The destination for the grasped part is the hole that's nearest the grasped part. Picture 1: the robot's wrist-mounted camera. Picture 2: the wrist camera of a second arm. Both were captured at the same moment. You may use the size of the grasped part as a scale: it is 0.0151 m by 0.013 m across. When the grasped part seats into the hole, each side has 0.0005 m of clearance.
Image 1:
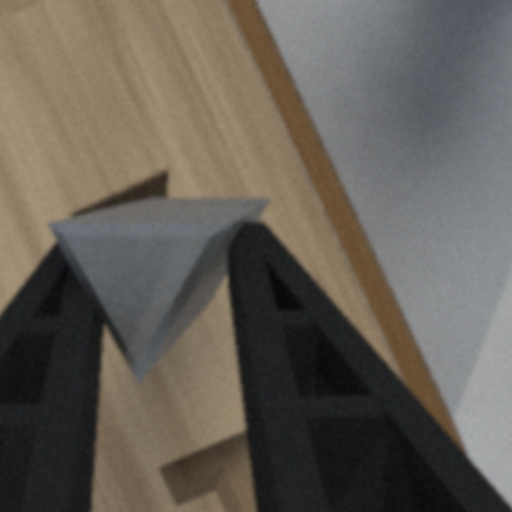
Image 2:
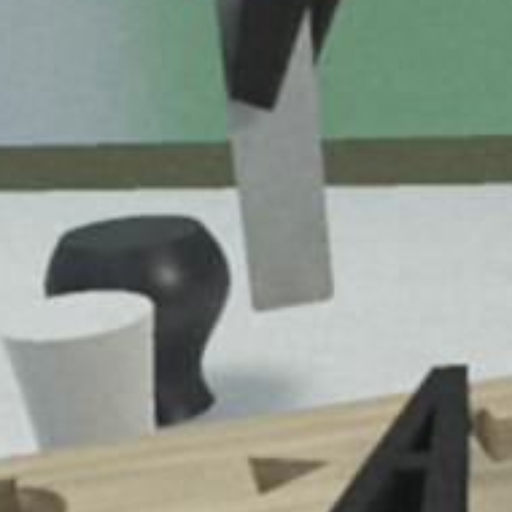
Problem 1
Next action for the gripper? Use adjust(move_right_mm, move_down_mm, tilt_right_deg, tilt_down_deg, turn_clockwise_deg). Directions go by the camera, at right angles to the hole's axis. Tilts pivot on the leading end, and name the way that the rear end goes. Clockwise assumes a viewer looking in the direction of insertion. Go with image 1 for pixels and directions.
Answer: adjust(-15.0, 0.3, 0, 0, -25)
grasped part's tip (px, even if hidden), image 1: (211, 232)
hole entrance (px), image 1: (132, 221)
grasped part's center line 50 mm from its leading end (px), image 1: (146, 272)
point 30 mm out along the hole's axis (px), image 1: (89, 234)
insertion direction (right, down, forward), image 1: [0.17, -0.05, 0.98]
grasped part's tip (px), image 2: (288, 301)
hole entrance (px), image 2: (281, 469)
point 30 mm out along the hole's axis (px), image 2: (262, 308)
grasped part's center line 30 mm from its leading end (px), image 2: (270, 135)
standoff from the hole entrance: 26 mm
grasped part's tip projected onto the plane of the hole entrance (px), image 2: (303, 434)
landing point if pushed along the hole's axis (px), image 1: (231, 220)

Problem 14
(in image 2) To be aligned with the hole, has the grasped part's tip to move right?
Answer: no
